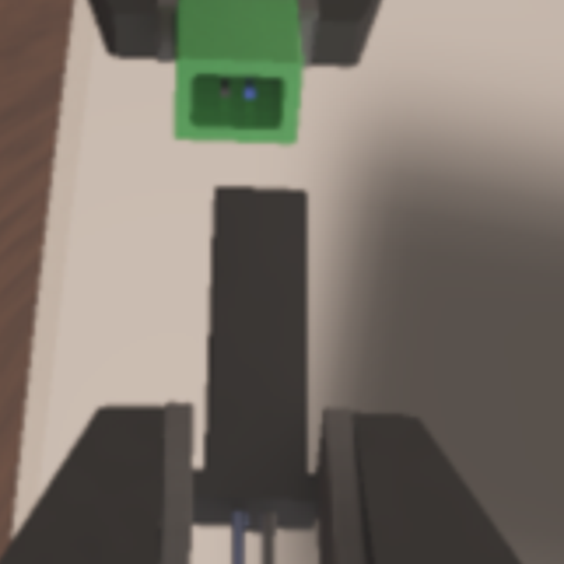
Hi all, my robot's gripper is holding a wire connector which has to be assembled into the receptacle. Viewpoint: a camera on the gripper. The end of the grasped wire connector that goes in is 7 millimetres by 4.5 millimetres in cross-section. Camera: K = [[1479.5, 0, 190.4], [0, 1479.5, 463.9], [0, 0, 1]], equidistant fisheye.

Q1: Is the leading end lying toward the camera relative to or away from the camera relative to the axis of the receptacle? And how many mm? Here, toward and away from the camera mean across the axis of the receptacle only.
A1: 2 mm away
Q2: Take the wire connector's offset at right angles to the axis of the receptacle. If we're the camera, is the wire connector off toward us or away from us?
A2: away from us
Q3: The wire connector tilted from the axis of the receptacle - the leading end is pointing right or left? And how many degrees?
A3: 2° right
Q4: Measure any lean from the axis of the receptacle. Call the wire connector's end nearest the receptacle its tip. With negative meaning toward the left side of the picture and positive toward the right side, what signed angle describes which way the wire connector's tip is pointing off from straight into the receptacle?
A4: +2°
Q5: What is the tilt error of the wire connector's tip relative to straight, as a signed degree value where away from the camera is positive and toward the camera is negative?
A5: -20°
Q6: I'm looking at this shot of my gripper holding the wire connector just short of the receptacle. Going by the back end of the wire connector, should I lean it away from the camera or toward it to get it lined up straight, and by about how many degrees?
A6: Toward the camera, 20°
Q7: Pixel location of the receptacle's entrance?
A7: (237, 102)
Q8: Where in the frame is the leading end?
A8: (259, 202)
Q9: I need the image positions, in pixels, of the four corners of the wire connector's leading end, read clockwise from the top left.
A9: (213, 182), (308, 186), (303, 221), (211, 217)
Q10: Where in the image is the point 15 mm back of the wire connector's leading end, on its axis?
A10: (256, 376)
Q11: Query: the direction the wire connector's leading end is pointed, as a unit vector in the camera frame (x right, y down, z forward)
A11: [0.04, -0.90, 0.43]
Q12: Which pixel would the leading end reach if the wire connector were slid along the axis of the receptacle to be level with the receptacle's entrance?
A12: (256, 126)
